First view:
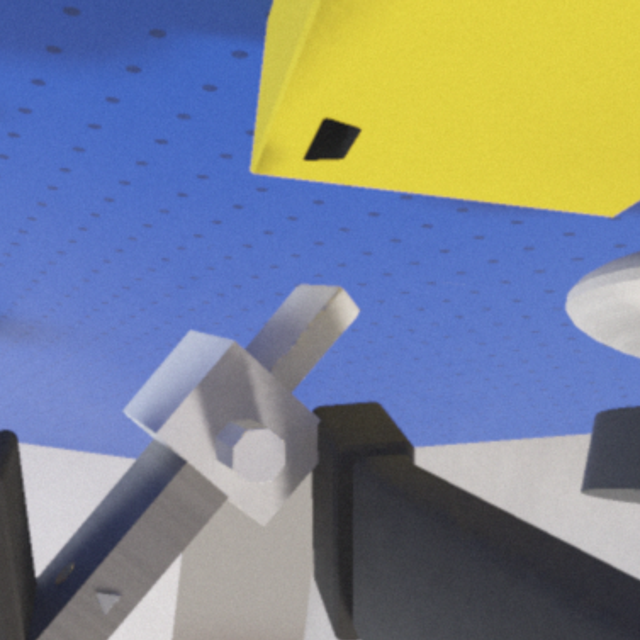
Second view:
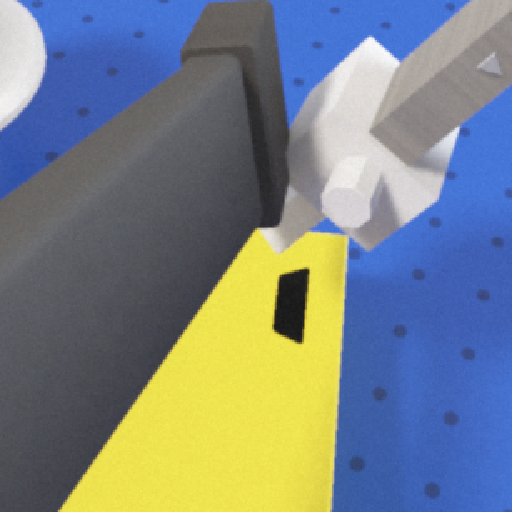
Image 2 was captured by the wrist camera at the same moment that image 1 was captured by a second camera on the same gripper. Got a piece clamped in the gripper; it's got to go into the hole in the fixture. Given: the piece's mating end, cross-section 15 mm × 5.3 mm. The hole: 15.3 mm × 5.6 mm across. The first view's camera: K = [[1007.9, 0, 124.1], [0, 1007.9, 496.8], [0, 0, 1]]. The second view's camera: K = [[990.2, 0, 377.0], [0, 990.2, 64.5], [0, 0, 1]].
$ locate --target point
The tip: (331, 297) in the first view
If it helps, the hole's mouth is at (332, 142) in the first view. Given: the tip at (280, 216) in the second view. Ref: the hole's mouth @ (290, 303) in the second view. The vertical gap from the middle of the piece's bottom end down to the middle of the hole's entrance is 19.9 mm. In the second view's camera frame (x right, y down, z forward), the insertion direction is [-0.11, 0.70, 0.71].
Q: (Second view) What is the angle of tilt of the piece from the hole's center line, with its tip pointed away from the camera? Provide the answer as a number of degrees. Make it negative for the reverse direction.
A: -3

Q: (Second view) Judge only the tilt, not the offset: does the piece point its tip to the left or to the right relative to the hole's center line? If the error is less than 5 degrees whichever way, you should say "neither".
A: Left

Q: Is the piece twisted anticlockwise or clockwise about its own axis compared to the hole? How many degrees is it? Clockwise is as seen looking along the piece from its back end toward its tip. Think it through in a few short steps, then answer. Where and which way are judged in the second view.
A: Across its tip, its midline runs from (268, 206) to (292, 226)
Matched to the hole, that would run from (267, 210) to (293, 223)
So it's rolled about 17° clockwise
Answer: 17 degrees clockwise

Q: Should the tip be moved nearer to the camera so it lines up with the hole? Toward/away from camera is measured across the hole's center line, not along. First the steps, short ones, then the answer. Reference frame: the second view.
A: The second view: tip at (280, 216), hole at (290, 303)
The first view: tip at (331, 297), hole at (332, 142)
Let g be the gap along the axis, d the offset away from the second view's camera, and s the offset to the right in the second view
s ≈ -2.8 mm
In the second view it looks 13.4 mm out along the axis: 0.52 g + 0.86 d + 0.01 s = 13.4
In the first view it looks 20.0 mm out along the axis: 0.93 g + 0.37 d - 0.05 s = 20.0
Solving: g = 19.9 mm, d = 3.6 mm
Answer: Yes
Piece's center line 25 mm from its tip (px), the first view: (213, 437)
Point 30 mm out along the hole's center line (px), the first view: (307, 363)
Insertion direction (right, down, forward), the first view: [0.12, -0.99, 0.03]
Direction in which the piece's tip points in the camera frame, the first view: [0.64, -0.76, -0.04]
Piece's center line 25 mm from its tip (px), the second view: (379, 133)
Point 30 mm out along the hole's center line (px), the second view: (300, 198)
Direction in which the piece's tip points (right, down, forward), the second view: [-0.64, 0.57, 0.52]
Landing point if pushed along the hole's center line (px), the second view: (276, 283)
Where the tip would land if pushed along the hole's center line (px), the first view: (348, 155)

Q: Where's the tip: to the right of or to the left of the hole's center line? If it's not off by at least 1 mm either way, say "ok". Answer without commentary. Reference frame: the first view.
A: Right

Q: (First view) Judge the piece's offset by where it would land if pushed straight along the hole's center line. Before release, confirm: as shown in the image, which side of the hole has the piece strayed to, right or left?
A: Right
